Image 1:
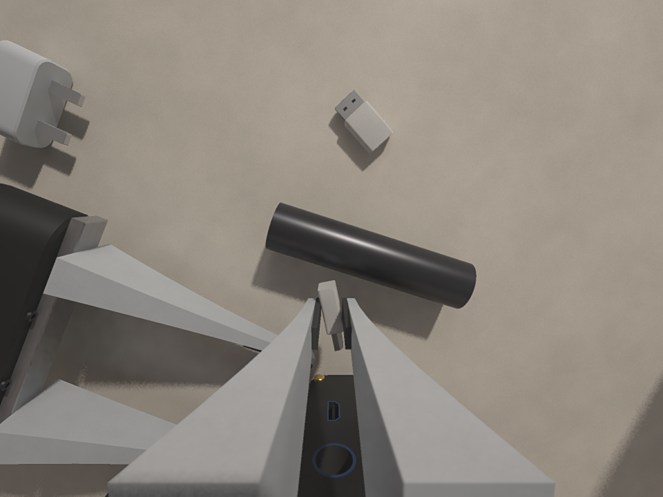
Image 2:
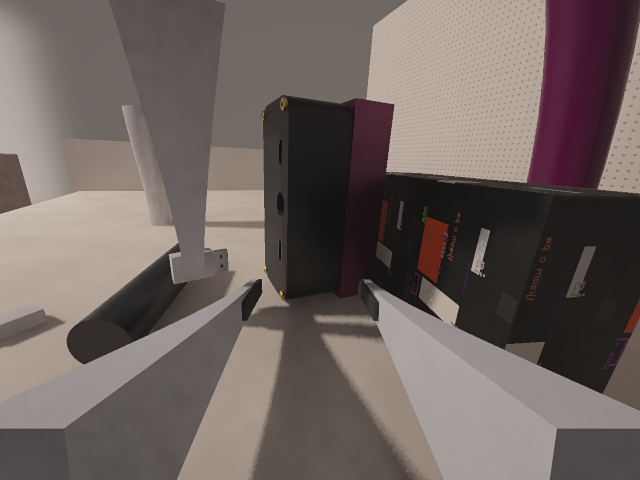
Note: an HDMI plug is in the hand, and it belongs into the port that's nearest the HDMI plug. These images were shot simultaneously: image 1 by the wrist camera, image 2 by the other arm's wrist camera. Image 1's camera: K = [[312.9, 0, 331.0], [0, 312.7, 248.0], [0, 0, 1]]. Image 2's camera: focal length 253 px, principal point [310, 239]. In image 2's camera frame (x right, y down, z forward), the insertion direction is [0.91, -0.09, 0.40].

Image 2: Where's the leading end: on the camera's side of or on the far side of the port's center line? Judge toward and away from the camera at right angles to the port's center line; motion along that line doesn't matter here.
far side
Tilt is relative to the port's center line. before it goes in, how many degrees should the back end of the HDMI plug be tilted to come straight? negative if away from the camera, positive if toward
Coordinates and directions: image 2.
-10.6°
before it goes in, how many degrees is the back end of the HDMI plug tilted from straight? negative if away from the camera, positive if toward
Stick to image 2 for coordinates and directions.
+10.6°
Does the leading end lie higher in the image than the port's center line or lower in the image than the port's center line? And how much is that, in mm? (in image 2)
lower, 1.5 mm
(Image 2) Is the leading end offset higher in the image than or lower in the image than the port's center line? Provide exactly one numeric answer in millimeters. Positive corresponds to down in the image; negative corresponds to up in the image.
1.5
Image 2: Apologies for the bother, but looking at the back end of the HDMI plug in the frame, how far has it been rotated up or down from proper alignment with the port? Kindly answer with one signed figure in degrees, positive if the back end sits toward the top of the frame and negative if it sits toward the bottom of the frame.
-4.0°
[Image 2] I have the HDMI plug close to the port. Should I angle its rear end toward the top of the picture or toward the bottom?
Top
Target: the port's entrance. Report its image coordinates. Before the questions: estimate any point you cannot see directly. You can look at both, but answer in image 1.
[333, 410]
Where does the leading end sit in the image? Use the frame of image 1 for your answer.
[339, 344]
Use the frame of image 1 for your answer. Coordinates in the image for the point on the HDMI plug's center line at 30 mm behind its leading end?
[327, 287]
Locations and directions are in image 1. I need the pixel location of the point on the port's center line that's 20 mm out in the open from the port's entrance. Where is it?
[333, 373]
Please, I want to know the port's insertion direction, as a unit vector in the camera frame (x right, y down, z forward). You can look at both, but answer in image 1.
[0.00, 0.99, 0.12]
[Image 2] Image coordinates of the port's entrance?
[280, 250]
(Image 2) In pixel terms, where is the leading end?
[227, 258]
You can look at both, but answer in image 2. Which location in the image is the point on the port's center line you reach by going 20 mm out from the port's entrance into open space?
[250, 253]
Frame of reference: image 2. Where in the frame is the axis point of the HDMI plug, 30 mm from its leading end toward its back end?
[174, 268]
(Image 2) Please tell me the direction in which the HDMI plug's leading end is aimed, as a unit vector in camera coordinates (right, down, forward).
[0.81, -0.14, 0.56]
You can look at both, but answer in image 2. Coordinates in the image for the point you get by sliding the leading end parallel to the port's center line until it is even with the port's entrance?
[278, 253]
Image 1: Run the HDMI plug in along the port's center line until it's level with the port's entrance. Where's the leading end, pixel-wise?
[338, 407]
